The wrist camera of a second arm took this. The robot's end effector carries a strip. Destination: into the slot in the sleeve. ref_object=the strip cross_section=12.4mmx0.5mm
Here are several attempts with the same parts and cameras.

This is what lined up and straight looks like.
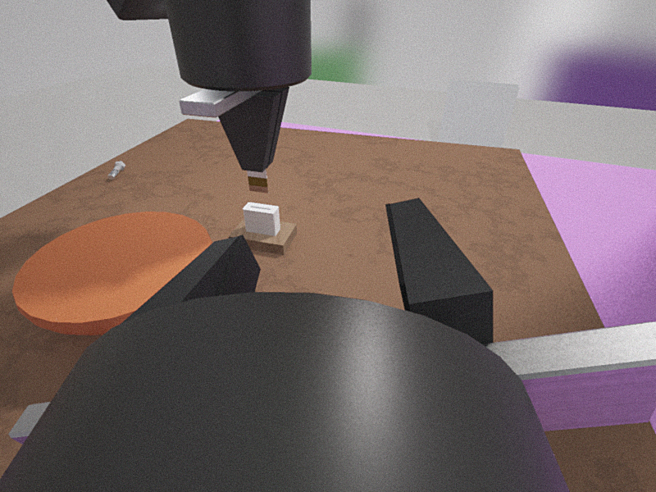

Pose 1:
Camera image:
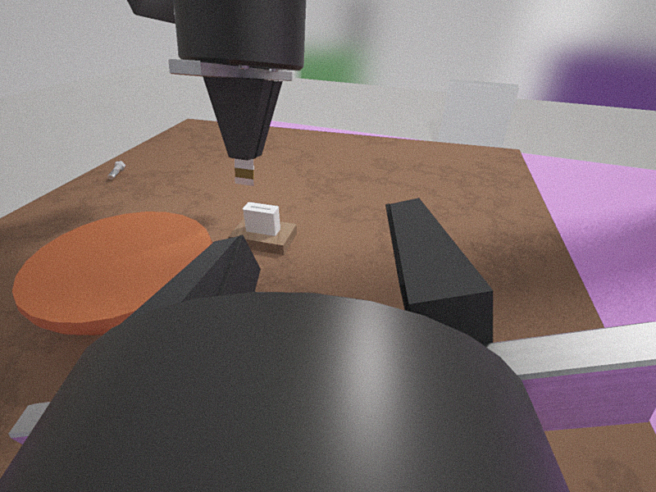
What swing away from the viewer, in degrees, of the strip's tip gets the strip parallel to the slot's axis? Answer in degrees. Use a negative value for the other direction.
+10

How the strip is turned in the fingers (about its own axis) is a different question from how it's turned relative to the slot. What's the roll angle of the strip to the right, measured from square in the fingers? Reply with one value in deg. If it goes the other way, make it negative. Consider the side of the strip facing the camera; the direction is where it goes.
+3
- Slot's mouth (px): [260, 207]
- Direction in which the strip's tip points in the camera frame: [-0.07, 0.91, 0.41]
